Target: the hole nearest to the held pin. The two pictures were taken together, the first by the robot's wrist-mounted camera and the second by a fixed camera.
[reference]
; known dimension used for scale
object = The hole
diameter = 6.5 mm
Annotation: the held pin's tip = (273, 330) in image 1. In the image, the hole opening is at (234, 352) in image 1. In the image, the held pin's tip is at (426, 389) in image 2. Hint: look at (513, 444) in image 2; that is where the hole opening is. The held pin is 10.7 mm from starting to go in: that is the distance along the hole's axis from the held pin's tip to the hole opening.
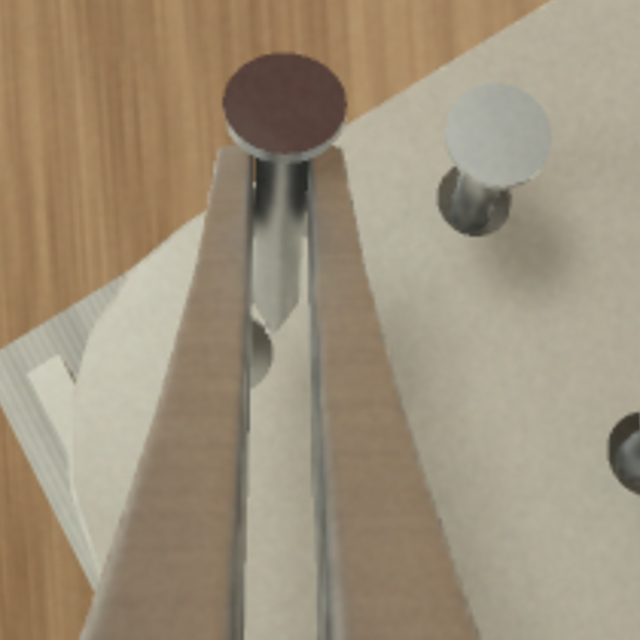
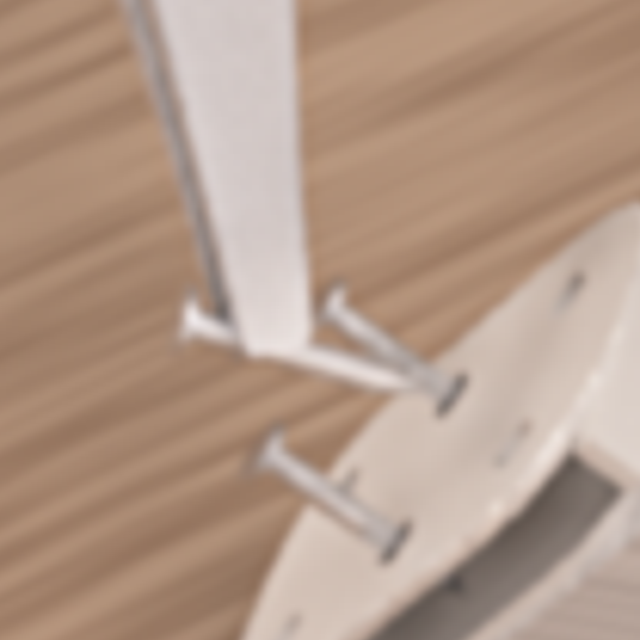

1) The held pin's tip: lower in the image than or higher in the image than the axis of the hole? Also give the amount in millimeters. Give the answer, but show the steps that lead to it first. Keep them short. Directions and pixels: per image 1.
Tip at (273, 330), hole at (234, 352)
Gap along the axis ≈ 10.7 mm
Pushed straight in, it lands at (275, 354)
Its miss has a component of 2.6 px down in the image
Scale that way ≈ 12.59 px/mm
Offset = 2.6 / 12.59 = 0.2 mm
Final answer: 0.2 mm lower
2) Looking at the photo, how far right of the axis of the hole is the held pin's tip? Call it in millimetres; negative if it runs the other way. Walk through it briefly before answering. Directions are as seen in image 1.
Tip at (273, 330), hole at (234, 352)
Gap along the axis ≈ 10.7 mm
Pushed straight in, it lands at (275, 354)
Its miss has a component of 41.3 px right
Scale that way ≈ 12.08 px/mm
Offset = 41.3 / 12.08 = 3.4 mm
Final answer: 3.4
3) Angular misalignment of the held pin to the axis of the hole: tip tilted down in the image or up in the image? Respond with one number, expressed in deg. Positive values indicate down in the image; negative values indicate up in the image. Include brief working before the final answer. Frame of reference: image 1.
Tip at (273, 330)
20 mm back along its center line: (280, 182)
If it were straight, that would be at (269, 275)
The difference has a component of 96.2 px up in the image
At about 14.95 px/mm, that's 96.2 / 14.95 = 6.4 mm
Its rear end leans asin(6.4 / 20) = 19° that way, so its tip points down in the image
Final answer: 19
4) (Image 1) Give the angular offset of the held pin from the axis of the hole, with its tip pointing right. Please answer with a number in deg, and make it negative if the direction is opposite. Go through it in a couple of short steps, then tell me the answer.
Tip at (273, 330)
20 mm back along its center line: (280, 182)
If it were straight, that would be at (269, 275)
The difference has a component of 11.1 px right
At about 14.9 px/mm, that's 11.1 / 14.9 = 0.7 mm
Its rear end leans asin(0.7 / 20) = 2° that way, so its tip points left
Final answer: -2
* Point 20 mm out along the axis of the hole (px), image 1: (224, 304)
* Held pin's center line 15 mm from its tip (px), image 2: (299, 354)
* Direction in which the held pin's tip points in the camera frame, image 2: [0.94, 0.28, 0.21]
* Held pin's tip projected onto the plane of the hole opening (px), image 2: (503, 443)
